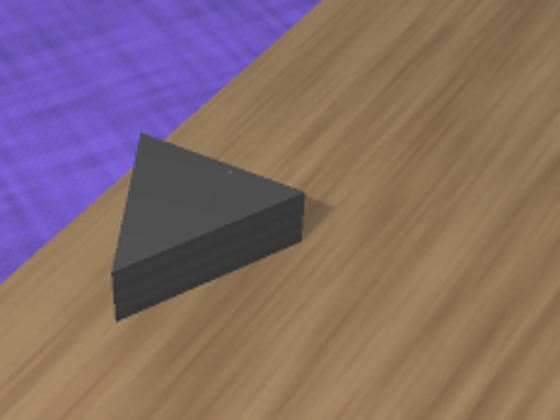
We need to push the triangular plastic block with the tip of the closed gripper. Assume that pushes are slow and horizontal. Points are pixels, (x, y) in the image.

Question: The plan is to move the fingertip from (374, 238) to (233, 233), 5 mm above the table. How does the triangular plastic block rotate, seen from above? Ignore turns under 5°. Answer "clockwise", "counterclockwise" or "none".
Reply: counterclockwise
